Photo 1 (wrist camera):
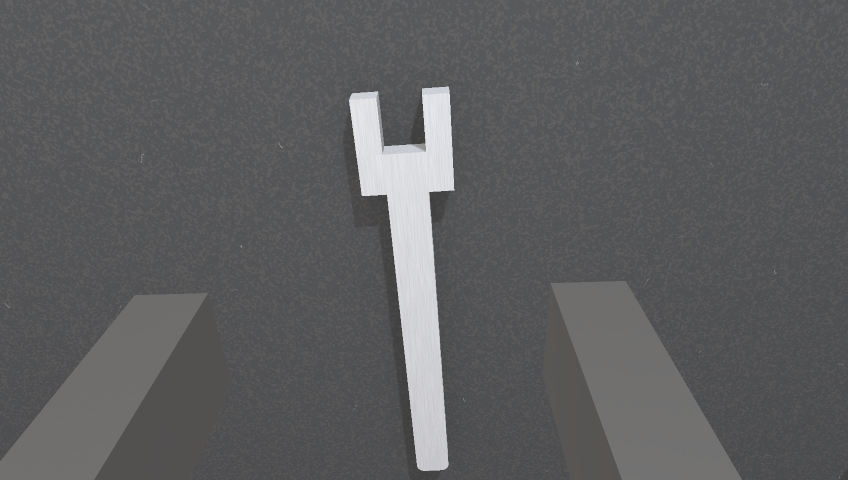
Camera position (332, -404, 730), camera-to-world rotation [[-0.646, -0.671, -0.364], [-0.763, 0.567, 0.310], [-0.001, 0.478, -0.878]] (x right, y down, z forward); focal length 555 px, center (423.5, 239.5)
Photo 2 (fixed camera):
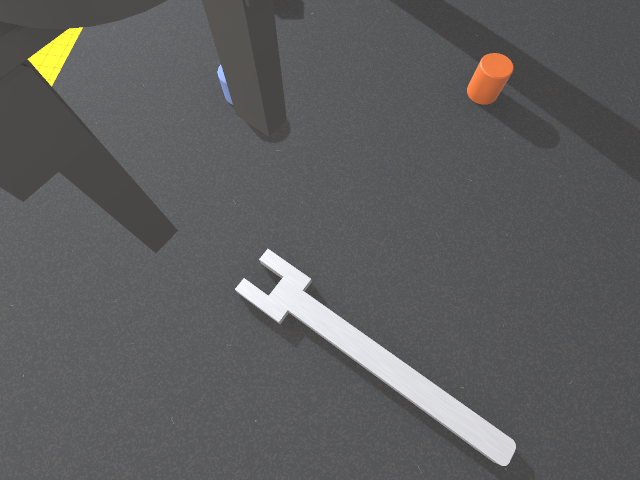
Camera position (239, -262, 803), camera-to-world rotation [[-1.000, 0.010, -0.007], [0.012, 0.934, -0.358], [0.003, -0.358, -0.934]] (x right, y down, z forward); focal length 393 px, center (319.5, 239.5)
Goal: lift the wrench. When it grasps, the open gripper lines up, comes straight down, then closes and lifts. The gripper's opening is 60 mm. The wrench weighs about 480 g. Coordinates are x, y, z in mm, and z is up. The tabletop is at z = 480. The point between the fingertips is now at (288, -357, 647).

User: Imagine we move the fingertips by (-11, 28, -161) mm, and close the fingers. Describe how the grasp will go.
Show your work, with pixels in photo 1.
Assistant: Open fingertips: (313, 163) and (442, 159)
Their height above the table: 6 mm
Way in: a finger hits the wrench at (453, 182).
Answer: A finger hits the wrench on the way in.

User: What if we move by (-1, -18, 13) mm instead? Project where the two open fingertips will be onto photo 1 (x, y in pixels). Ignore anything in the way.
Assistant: (272, 335) and (659, 324)

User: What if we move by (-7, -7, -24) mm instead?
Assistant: (301, 270) and (569, 262)

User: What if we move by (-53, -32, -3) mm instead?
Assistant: (522, 405) and (815, 397)

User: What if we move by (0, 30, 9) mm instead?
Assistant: (103, 449) and (423, 442)

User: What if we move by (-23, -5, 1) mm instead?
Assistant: (328, 399) and (633, 391)

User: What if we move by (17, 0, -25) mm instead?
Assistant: (199, 215) and (478, 207)
